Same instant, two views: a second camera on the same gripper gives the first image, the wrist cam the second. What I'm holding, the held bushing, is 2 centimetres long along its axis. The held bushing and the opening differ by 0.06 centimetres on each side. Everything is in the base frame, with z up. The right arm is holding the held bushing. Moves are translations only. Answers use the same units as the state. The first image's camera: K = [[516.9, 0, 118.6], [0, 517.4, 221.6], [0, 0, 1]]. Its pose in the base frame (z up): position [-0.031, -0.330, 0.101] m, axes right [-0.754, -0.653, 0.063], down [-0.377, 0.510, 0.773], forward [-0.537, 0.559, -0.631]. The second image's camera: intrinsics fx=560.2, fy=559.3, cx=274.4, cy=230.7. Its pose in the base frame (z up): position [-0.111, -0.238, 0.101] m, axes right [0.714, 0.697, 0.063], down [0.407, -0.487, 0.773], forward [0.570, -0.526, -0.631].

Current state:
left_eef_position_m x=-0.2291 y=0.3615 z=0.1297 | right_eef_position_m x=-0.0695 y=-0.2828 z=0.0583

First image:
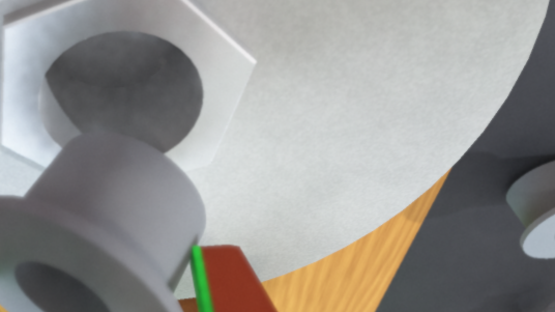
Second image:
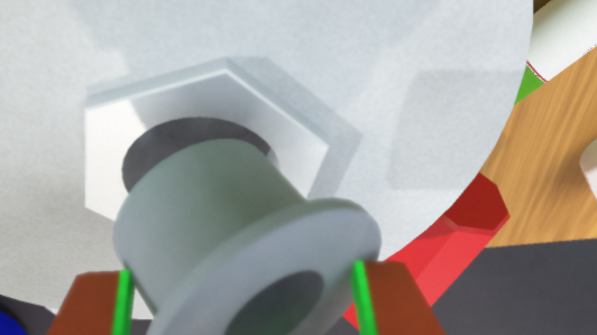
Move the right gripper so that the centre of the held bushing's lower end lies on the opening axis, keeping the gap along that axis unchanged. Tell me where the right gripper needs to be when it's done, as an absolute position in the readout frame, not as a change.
x=-0.0647 y=-0.2879 z=0.0583
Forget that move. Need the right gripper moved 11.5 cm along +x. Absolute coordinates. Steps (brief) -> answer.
Now at x=-0.0695 y=-0.2828 z=0.0583
Move by x=0.1150 y=0.0000 z=0.0000
x: -0.0695 + 0.1150 = 0.0455
y: -0.2828 + 0.0000 = -0.2828
z: 0.0583 + 0.0000 = 0.0583
Final answer: x=0.0455 y=-0.2828 z=0.0583
